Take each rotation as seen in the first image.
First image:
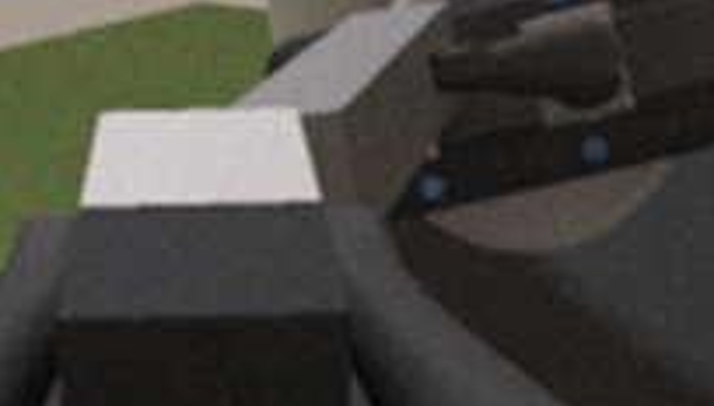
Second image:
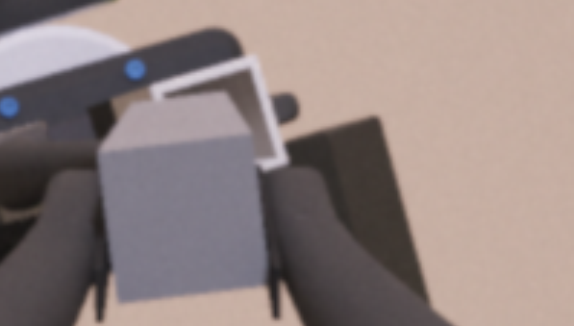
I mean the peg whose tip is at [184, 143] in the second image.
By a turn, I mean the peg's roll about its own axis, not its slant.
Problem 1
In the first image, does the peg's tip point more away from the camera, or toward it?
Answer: toward
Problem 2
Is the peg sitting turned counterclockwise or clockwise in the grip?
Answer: clockwise
